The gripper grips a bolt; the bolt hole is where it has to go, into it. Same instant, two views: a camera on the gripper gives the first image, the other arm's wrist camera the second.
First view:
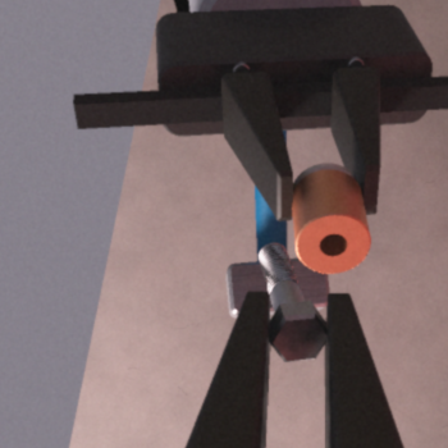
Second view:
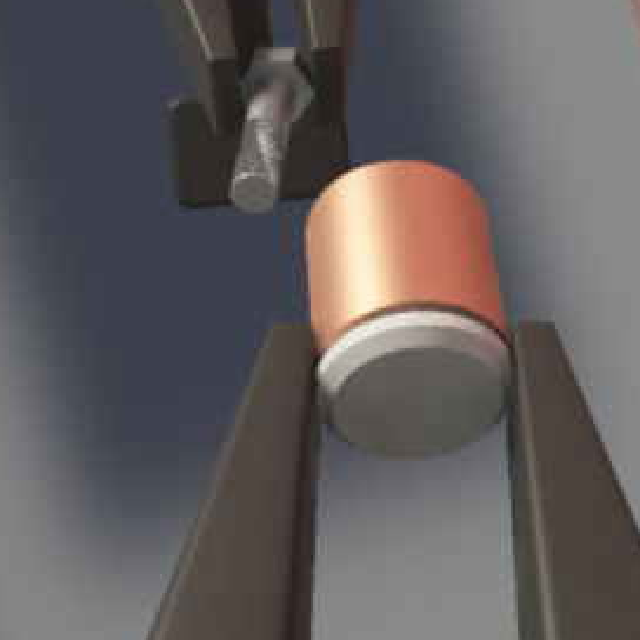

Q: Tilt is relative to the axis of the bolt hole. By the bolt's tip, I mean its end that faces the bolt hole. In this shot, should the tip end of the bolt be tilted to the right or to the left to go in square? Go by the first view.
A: It should be tilted to the right.

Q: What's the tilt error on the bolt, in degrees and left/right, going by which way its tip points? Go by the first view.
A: 8° left

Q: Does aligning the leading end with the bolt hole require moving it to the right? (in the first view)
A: Yes

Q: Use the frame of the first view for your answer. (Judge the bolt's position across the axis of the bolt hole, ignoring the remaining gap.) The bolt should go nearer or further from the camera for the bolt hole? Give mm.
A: Further, 21.2 mm.

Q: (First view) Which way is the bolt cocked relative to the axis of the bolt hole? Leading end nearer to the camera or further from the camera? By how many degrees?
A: Further, 9 degrees
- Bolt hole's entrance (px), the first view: x=333, y=245
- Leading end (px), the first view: x=272, y=255
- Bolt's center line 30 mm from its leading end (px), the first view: x=299, y=335
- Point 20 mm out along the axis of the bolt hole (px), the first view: x=341, y=298
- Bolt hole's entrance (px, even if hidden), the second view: x=396, y=227
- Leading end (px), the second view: x=253, y=194
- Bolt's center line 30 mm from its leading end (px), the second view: x=277, y=81
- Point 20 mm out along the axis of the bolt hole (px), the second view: x=381, y=105
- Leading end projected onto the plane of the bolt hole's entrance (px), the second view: x=258, y=367
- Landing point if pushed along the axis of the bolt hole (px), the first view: x=268, y=177
